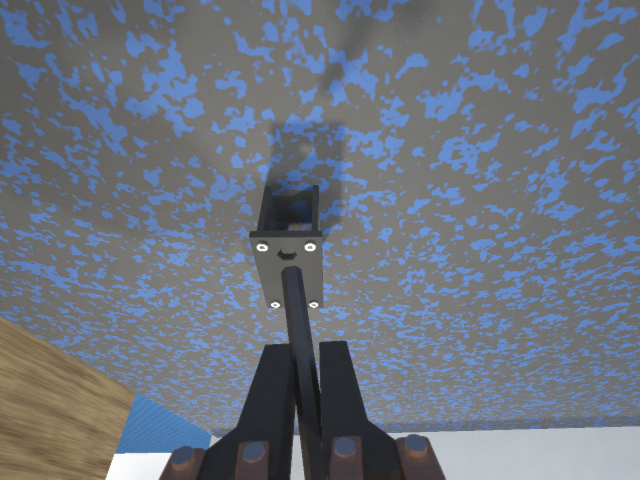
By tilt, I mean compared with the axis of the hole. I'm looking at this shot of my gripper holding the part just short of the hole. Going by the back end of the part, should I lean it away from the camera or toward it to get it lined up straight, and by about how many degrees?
Toward the camera, 8°
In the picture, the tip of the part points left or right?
left
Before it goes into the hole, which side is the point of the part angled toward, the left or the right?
It's angled toward the left.
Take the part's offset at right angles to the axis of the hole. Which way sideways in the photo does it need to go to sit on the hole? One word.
left
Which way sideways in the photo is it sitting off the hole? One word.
right
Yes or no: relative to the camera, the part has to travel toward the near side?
No
